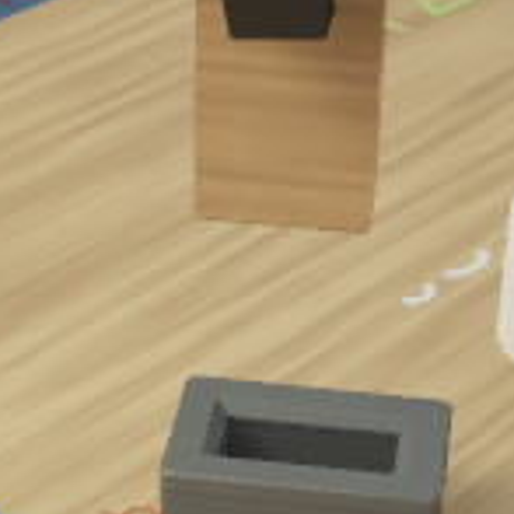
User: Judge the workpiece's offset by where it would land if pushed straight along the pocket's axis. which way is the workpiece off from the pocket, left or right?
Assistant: left
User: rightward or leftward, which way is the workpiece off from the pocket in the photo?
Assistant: leftward
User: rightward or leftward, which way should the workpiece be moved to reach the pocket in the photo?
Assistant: rightward
